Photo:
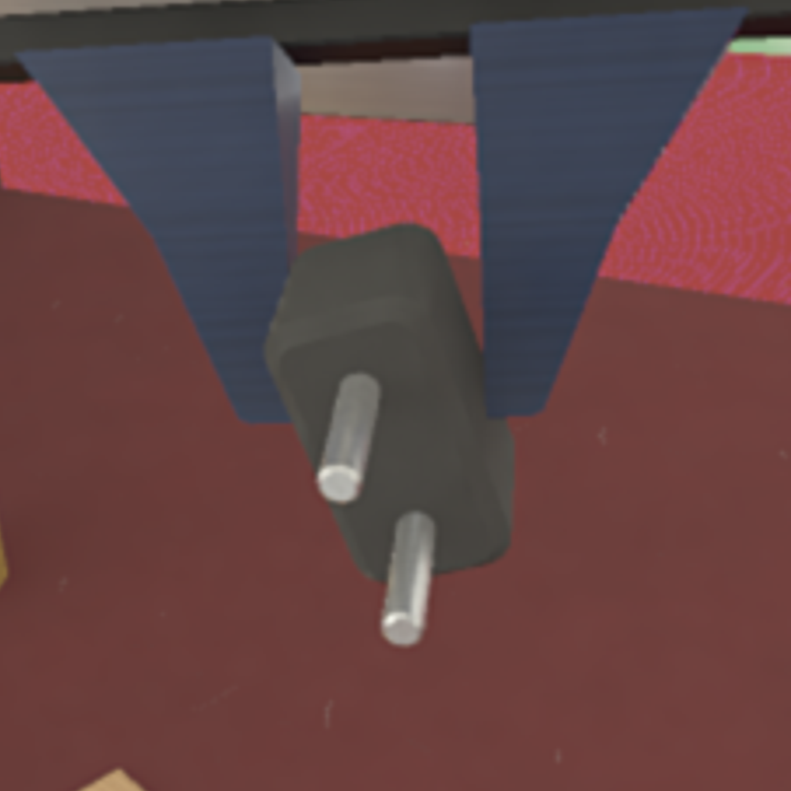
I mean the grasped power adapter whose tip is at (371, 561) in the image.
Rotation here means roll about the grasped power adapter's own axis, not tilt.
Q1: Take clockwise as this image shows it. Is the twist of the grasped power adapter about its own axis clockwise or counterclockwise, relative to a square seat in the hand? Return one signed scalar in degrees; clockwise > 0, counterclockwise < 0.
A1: -14
